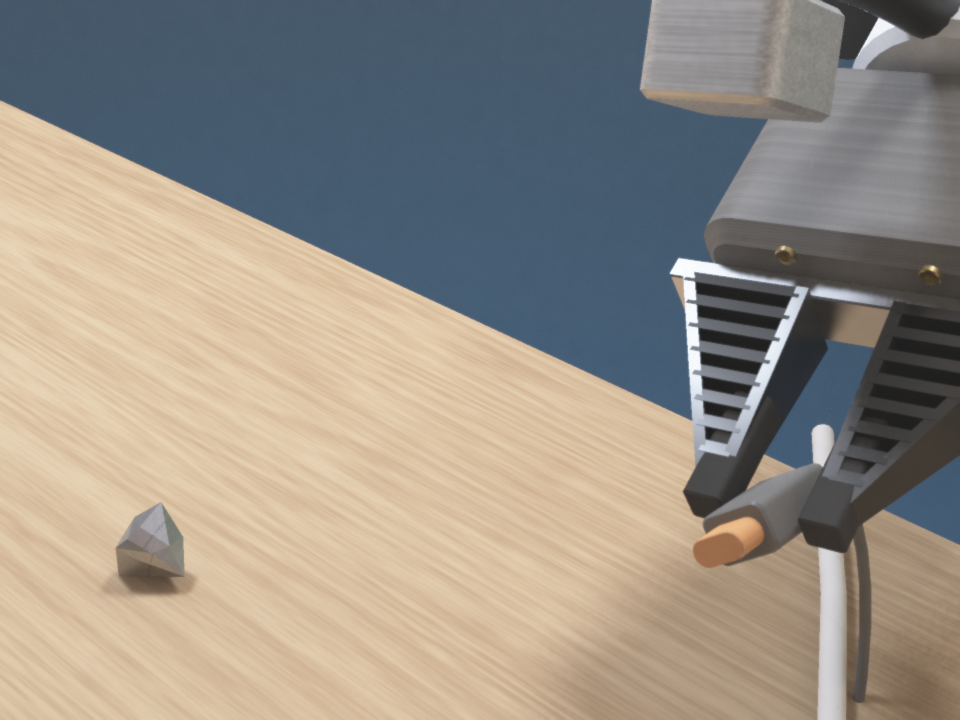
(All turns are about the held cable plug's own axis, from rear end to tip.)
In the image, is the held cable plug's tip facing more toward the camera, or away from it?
toward
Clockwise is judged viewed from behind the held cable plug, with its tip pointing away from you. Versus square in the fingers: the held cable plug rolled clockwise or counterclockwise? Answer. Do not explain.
clockwise
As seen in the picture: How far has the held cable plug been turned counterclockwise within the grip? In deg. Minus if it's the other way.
30.0
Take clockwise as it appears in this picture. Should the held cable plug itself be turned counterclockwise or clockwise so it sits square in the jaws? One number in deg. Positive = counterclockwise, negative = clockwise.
-30.0
